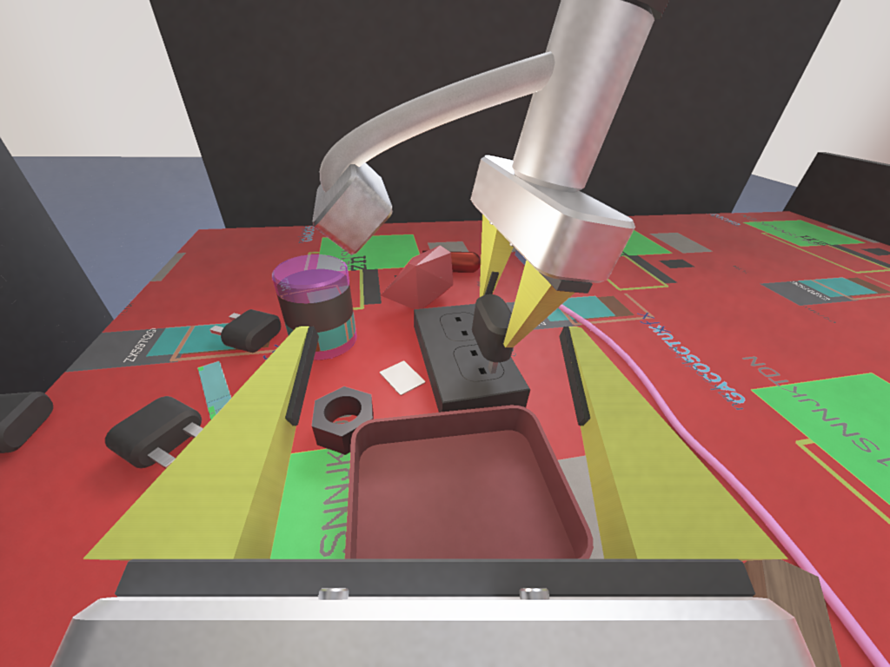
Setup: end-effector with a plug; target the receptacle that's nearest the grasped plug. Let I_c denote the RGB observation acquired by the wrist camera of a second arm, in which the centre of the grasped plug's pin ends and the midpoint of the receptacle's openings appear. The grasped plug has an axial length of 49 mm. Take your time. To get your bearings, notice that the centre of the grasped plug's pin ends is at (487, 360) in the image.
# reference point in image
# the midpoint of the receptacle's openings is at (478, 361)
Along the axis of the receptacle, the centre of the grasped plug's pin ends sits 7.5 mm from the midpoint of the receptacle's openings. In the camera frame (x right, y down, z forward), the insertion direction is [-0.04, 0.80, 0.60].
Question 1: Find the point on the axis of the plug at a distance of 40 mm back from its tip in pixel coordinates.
(495, 320)

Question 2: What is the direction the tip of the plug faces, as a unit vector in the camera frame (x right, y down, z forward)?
[-0.06, 0.74, 0.66]

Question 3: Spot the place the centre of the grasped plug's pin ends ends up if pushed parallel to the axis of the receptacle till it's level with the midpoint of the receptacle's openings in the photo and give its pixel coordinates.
(486, 367)

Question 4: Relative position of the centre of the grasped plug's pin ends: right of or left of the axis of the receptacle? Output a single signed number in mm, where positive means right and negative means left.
6.8

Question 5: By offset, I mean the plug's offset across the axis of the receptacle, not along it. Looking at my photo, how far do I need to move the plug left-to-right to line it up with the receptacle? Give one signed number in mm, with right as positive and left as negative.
-6.8 mm

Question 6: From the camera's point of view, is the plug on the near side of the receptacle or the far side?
The near side.

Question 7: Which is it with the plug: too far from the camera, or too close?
Too close to the camera, 5.7 mm.

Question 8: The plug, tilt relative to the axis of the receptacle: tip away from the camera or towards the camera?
Away

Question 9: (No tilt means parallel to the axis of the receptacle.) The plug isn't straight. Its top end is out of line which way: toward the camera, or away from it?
toward

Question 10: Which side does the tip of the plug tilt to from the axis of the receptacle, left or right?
Left

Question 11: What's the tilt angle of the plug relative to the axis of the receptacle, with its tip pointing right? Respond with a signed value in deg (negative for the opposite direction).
-2
